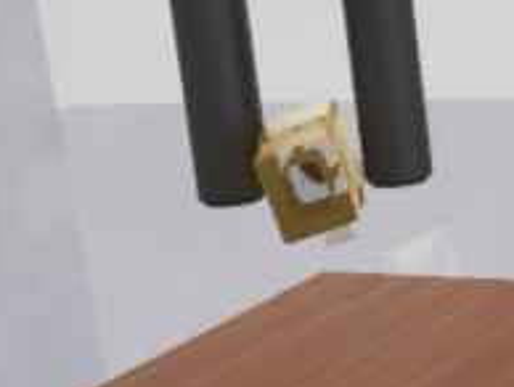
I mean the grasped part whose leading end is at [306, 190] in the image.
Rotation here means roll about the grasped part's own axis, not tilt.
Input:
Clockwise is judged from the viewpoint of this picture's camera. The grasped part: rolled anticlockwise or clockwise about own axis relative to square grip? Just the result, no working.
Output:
anticlockwise

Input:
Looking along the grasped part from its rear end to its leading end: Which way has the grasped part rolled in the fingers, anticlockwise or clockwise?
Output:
clockwise

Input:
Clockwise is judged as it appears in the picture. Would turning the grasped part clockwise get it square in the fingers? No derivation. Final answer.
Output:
yes
